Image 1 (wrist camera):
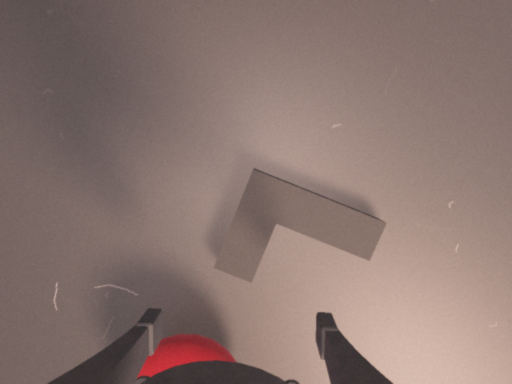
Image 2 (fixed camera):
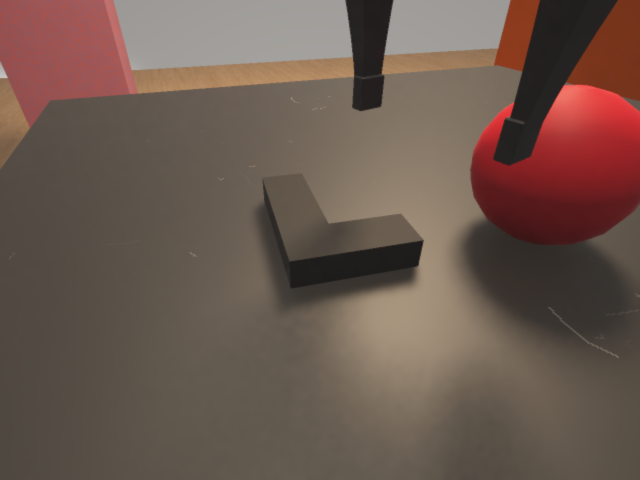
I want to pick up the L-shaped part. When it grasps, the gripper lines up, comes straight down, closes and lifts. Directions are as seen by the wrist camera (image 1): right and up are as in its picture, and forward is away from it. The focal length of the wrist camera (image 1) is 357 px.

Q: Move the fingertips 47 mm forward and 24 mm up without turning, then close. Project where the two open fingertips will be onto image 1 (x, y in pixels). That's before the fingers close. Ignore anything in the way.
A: (184, 251) and (301, 253)

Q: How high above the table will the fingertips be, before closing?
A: 6 mm

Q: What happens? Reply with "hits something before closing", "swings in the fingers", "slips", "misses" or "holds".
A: holds

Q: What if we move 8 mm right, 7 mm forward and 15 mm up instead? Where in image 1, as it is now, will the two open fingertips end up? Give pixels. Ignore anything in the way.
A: (184, 284) and (331, 287)

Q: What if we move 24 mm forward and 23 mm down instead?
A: (175, 350) and (307, 354)

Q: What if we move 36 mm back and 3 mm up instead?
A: (134, 352) and (334, 357)

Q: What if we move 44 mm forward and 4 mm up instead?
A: (183, 287) and (302, 290)
